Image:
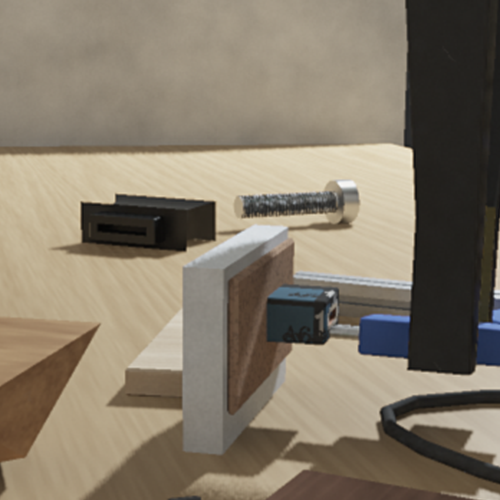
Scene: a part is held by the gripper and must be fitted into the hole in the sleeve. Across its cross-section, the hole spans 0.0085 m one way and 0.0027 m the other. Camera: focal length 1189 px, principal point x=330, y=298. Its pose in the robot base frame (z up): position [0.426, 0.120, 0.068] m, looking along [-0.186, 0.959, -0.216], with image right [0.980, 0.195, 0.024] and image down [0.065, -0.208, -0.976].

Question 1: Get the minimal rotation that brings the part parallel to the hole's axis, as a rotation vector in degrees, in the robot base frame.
[0, 0, 4]
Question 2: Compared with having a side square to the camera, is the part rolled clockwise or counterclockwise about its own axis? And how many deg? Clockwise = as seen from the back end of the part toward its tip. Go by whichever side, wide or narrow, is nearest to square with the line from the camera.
Counterclockwise, 5°
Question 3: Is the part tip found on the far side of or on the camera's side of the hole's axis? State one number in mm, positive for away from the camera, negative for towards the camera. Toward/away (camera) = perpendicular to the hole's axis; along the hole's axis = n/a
-1.3
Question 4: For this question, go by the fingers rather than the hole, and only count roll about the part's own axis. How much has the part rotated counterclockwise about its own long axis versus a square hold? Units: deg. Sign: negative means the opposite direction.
0
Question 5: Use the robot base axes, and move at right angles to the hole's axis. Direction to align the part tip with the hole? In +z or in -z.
+z
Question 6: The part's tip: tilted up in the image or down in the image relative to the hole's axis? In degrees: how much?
Up, 1°
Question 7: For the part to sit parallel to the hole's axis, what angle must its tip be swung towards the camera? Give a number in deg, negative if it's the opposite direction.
4
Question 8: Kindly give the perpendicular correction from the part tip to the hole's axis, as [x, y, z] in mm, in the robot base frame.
[0.0, 2.0, 2.9]
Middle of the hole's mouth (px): x=332, y=316
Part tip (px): x=333, y=331
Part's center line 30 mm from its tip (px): x=474, y=343
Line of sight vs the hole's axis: 79°
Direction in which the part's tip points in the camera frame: [-0.96, -0.07, 0.26]
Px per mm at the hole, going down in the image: 4.7
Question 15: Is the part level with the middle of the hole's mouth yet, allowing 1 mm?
Yes
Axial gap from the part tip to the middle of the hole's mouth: 0.8 mm
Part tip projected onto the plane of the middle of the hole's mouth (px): x=330, y=331
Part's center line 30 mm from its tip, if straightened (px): x=475, y=341
